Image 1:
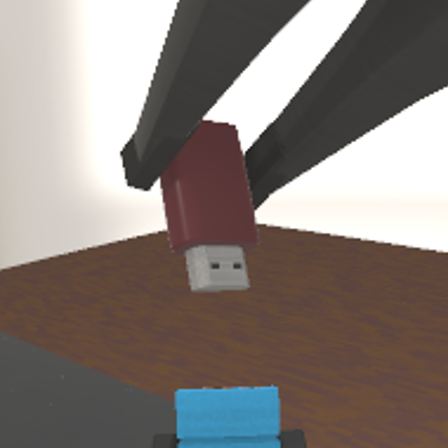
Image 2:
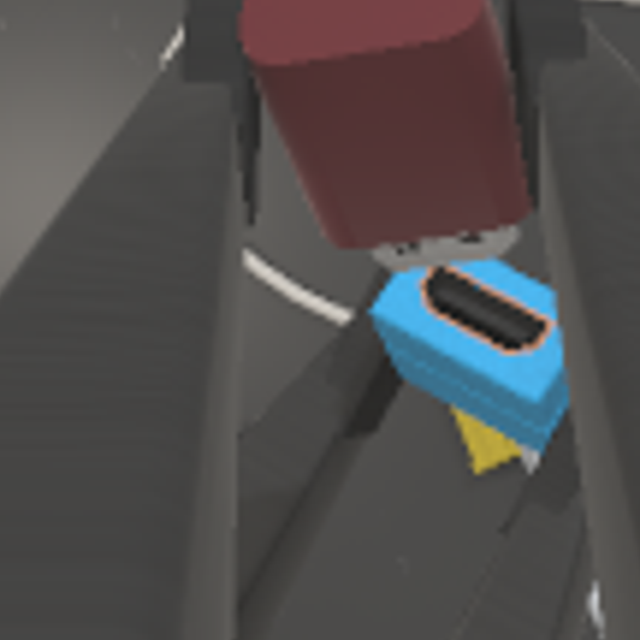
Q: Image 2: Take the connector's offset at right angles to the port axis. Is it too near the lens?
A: Yes
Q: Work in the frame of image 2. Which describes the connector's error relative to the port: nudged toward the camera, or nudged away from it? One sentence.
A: It's nudged toward the camera.
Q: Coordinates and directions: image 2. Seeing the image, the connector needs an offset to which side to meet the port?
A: The right
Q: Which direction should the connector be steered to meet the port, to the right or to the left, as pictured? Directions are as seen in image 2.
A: It should be steered to the right.
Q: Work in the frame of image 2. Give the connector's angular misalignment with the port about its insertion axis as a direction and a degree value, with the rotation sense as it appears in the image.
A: anticlockwise 38 deg
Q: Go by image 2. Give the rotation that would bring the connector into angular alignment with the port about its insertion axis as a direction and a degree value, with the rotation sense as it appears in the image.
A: clockwise 38 deg
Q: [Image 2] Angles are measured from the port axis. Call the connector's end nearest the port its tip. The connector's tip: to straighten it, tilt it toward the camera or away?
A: Away, by 10°.
